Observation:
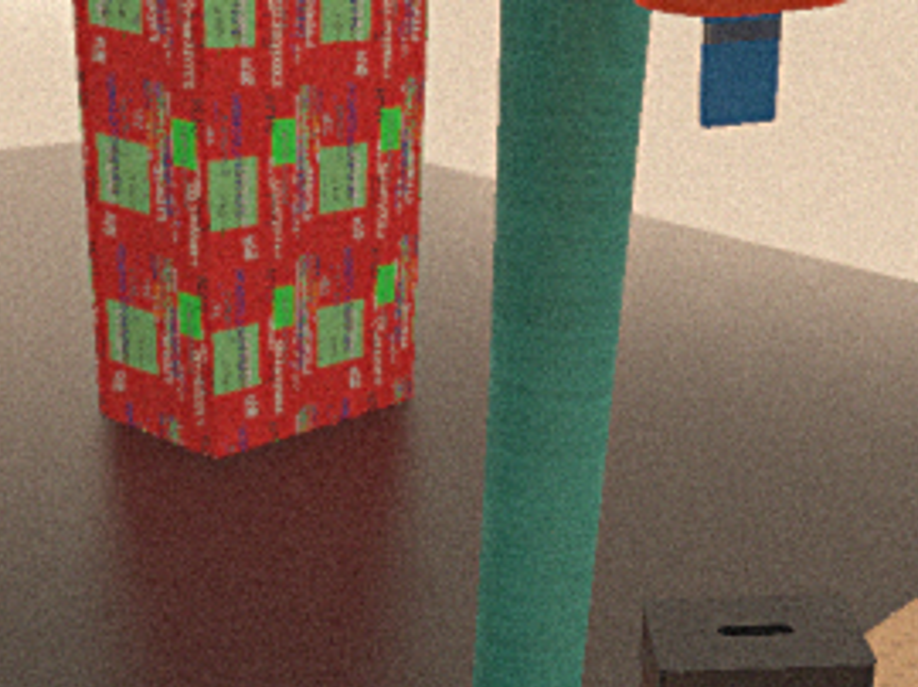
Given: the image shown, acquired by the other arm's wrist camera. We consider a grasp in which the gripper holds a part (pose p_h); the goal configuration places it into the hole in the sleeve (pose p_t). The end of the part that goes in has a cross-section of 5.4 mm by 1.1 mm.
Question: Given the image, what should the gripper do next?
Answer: Swing the part's back end 7° further from the camera, pivoting on its tip. Roll it 10° clockwise, as seen from its back end. Shift the part 4 mm to the right and 1 mm further from the camera. Then slide it straight in.
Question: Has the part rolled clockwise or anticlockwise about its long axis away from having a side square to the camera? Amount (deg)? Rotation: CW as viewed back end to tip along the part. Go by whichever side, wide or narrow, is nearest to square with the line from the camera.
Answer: 20° anticlockwise
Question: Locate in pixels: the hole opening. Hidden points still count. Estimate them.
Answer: (755, 630)
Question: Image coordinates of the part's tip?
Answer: (737, 122)
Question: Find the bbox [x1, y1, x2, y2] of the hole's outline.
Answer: [717, 624, 793, 636]
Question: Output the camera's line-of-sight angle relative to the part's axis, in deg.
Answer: 73
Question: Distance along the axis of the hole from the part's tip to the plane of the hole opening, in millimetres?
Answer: 38 mm
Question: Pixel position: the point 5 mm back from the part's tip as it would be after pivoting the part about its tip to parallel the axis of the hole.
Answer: (741, 40)
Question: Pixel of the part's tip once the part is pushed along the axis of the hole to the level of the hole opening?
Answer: (707, 634)
